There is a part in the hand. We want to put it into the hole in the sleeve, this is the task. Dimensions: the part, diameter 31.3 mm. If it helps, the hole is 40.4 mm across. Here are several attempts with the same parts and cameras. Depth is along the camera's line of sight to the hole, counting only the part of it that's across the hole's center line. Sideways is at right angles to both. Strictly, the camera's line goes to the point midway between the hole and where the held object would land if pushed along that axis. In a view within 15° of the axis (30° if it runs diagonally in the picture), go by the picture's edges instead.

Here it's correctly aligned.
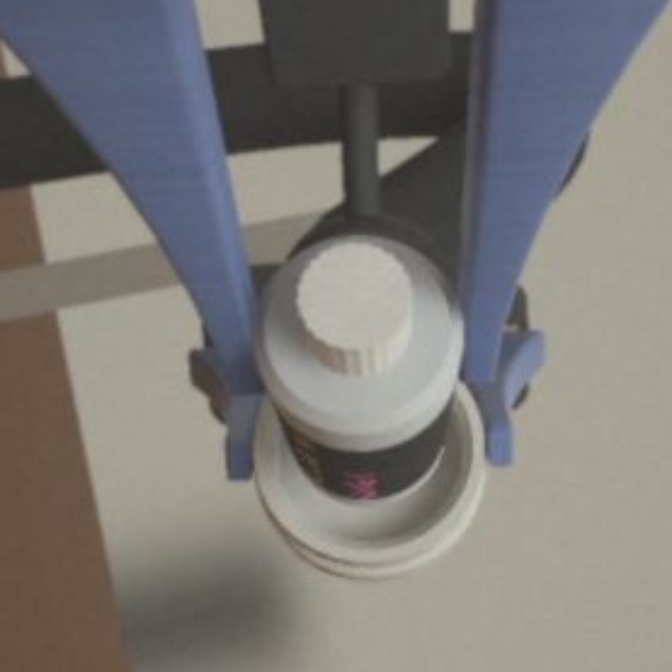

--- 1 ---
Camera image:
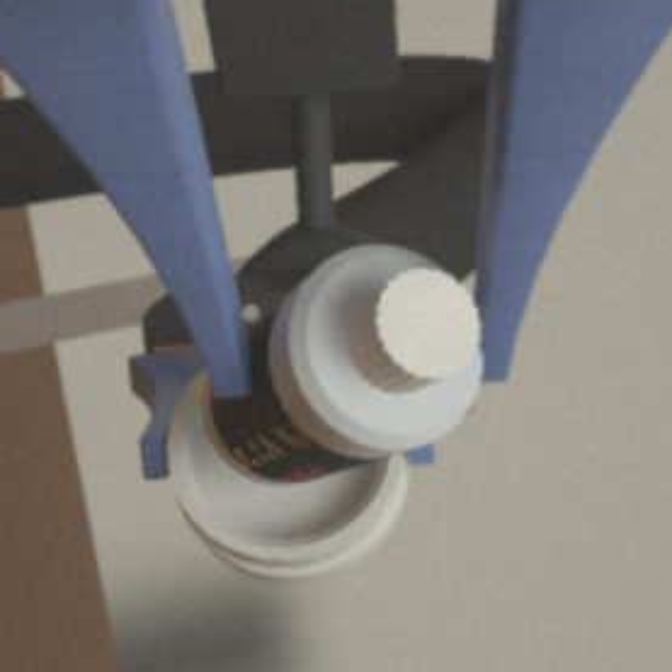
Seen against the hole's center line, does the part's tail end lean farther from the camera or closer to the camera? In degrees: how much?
closer, 15.7 deg
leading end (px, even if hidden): (277, 409)
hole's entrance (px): (285, 441)
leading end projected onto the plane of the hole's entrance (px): (282, 424)

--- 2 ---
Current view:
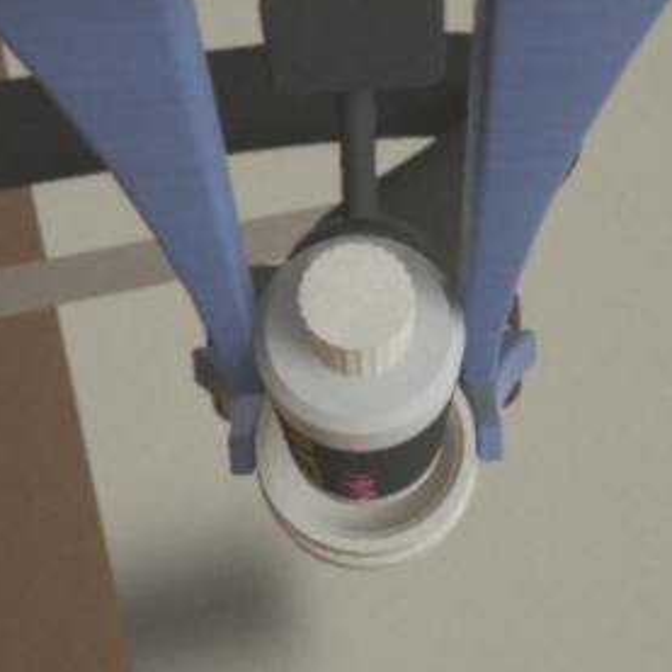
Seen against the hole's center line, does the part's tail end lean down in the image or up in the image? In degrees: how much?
up, 0.3 deg
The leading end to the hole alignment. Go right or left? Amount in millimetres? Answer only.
left, 0.6 mm
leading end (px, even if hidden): (365, 432)
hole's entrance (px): (365, 441)
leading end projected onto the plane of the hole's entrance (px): (368, 456)
